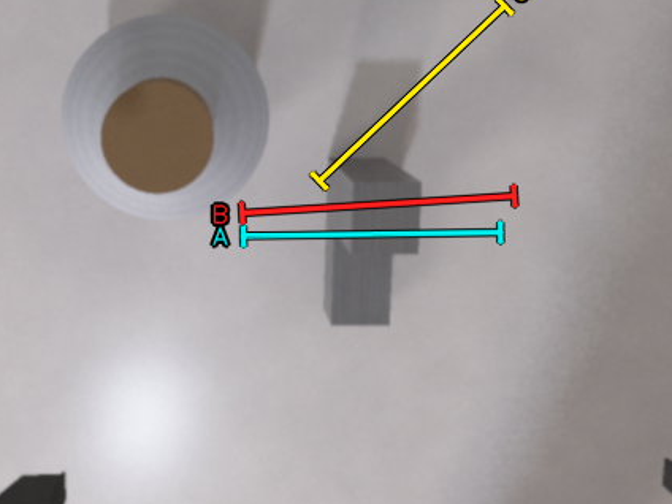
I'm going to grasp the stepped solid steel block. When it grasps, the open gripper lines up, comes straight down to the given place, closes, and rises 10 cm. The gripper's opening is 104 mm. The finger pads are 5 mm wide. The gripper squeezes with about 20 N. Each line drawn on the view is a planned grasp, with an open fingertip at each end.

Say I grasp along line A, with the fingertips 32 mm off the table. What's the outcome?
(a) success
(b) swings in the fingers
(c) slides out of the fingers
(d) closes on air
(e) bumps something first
a
